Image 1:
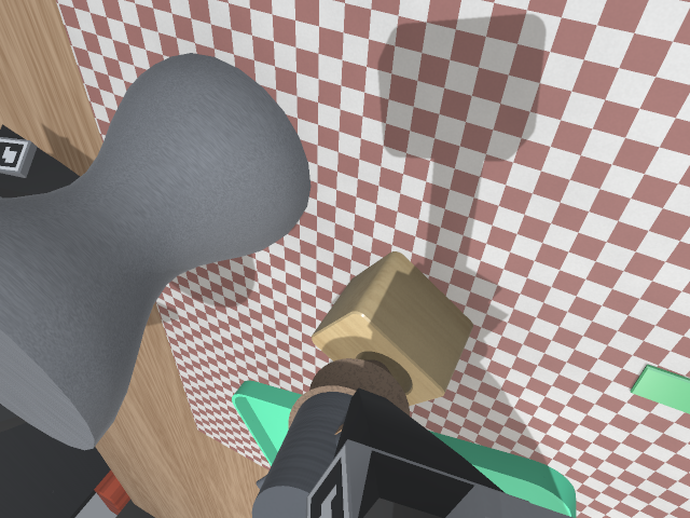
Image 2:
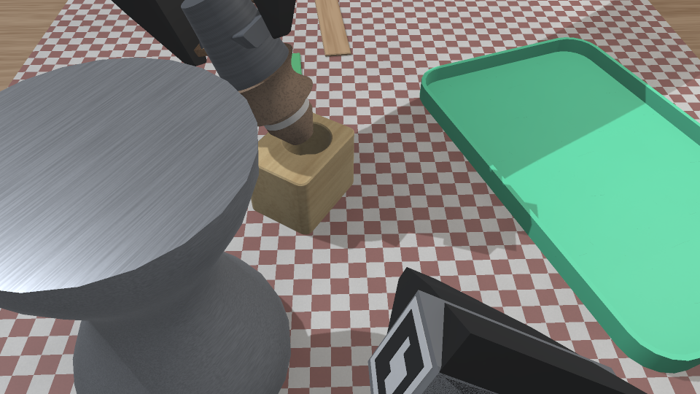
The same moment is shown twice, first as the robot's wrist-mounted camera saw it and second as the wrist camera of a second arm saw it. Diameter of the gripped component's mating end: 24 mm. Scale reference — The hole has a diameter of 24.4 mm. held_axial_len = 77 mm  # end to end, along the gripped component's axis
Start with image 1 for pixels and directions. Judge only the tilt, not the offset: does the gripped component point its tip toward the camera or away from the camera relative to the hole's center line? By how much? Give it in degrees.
away, 26 degrees
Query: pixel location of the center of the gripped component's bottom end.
(374, 374)
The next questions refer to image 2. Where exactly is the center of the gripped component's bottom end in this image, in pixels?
(301, 136)
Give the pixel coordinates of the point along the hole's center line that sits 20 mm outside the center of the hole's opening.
(304, 105)
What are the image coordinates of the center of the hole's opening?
(306, 137)
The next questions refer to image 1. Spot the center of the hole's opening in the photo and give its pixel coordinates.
(382, 374)
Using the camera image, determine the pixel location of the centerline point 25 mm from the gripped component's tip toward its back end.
(355, 410)
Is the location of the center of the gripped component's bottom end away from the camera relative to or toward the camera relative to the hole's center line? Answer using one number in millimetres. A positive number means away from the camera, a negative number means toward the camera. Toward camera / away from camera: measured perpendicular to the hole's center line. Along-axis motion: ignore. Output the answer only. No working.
-1.6
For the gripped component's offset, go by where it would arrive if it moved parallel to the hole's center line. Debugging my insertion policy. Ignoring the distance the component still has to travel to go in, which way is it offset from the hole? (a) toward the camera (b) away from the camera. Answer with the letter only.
a
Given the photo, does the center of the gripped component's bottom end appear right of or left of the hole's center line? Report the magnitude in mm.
left, 2.6 mm
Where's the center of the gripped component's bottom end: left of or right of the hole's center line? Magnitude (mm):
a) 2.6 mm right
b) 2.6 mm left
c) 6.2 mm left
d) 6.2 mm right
b
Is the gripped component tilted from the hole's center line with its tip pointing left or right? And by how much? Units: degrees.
left, 1 degree
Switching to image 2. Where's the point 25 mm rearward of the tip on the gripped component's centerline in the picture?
(274, 95)
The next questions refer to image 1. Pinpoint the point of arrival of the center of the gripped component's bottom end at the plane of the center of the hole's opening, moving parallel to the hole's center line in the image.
(377, 369)
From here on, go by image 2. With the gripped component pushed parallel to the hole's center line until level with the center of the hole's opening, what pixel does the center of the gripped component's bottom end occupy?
(302, 140)
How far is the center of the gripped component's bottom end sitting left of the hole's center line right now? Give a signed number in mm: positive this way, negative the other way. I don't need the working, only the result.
2.2
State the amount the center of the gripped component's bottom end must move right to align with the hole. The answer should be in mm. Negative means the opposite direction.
2.2
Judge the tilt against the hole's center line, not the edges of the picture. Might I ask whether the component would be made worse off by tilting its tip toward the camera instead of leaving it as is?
Yes
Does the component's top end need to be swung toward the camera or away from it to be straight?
The top end needs to be swung toward the camera.
